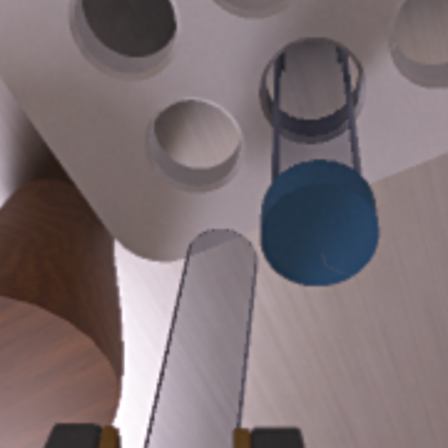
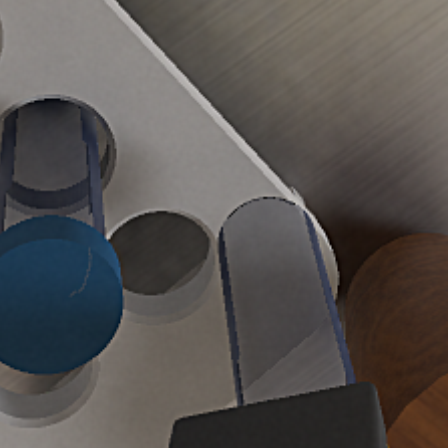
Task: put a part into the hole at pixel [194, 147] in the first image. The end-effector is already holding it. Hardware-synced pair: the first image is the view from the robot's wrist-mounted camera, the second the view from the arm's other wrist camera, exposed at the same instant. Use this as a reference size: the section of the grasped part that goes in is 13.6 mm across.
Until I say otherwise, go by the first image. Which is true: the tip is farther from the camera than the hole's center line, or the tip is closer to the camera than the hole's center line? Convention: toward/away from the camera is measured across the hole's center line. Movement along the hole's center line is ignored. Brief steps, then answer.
The first image: tip at (222, 258), hole at (194, 147)
The second image: tip at (266, 238), hole at (158, 267)
Let g be the gap along the axis, d the offset away from the first image's camera, and s the offset to the right in the first image
s ≈ 7.6 mm
In the first image it looks 18.3 mm out along the axis: 0.47 g + 0.88 d - 0.05 s = 18.3
In the second image it looks 15.1 mm across the axis (right is positive): 1.0 d + 0.04 s = 15.1
Solving: g = 12.0 mm, d = 14.8 mm
So: Farther

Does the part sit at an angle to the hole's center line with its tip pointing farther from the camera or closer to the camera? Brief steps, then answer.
If it were straight, the part would be seen about 35° from end-on
It's seen about 32° from end-on
Its tail end leans 35 - 32 = 3° closer to the camera, so its tip points farther from the camera
So: Farther
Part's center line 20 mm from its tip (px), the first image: (212, 321)
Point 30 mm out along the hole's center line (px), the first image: (179, 242)
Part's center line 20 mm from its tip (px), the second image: (281, 316)
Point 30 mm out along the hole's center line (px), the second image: (175, 377)
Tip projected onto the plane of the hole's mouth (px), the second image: (254, 203)
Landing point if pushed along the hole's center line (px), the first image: (225, 223)
